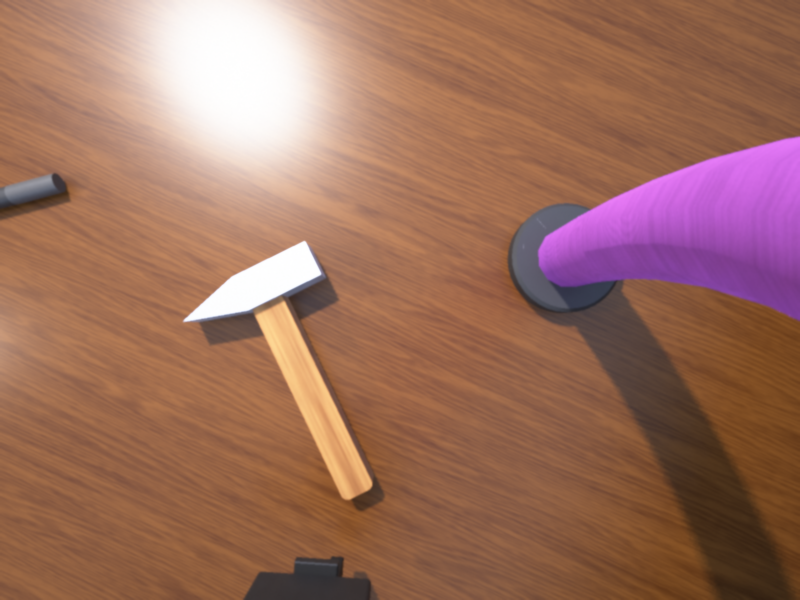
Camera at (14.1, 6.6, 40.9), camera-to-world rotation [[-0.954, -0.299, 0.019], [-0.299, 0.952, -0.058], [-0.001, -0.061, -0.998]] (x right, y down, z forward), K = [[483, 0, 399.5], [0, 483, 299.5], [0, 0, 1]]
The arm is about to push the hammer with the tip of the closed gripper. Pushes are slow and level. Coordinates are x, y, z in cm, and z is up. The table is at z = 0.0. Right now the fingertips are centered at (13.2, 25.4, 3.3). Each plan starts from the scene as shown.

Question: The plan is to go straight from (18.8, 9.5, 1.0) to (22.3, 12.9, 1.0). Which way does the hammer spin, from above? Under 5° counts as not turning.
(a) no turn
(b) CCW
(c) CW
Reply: c

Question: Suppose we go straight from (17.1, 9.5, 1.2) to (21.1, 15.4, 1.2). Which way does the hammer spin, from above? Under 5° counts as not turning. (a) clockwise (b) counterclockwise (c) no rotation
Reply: a

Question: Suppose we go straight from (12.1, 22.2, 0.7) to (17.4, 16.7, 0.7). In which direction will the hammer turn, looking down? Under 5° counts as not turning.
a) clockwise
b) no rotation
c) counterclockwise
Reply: b

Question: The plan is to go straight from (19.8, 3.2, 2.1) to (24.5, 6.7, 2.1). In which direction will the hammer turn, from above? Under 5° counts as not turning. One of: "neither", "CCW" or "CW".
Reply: neither

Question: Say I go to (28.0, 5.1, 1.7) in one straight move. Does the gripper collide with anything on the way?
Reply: Yes.
